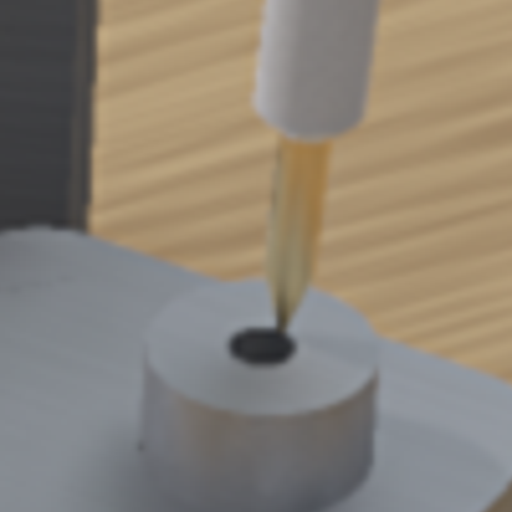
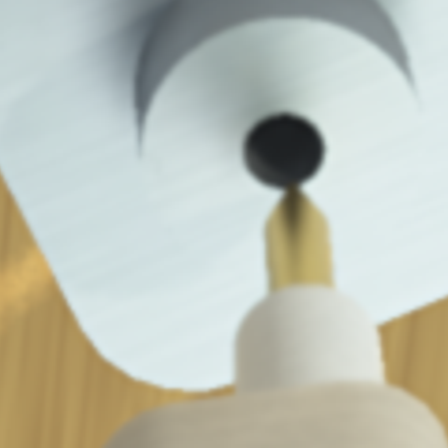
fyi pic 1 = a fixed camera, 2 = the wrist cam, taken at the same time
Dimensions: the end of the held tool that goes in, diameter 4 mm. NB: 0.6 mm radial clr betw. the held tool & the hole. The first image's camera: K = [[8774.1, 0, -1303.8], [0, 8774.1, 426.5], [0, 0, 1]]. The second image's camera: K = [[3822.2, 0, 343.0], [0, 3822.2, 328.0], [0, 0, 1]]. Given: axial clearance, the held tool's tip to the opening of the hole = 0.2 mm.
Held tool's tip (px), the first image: (282, 331)
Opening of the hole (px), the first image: (262, 346)
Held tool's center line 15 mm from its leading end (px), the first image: (302, 170)
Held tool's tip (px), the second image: (293, 186)
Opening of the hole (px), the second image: (283, 151)
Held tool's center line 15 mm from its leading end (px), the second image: (302, 300)
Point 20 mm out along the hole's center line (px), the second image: (309, 292)
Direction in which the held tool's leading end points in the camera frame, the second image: [-0.05, -0.47, 0.88]
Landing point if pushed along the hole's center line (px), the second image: (293, 185)
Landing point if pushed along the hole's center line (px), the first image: (282, 333)
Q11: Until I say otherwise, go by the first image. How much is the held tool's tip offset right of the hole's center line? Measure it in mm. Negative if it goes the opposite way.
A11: 1.4
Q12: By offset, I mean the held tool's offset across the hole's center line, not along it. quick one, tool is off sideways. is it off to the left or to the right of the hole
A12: to the right
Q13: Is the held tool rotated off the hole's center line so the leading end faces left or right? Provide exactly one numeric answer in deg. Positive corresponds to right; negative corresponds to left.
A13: -3
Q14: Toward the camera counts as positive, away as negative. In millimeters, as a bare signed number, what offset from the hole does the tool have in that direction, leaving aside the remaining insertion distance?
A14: -1.9
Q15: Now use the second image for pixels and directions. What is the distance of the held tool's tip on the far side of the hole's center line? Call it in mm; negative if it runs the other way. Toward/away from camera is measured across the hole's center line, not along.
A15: 2.4
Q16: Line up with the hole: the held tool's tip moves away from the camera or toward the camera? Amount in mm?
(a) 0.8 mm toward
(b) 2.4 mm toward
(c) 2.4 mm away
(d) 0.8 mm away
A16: b
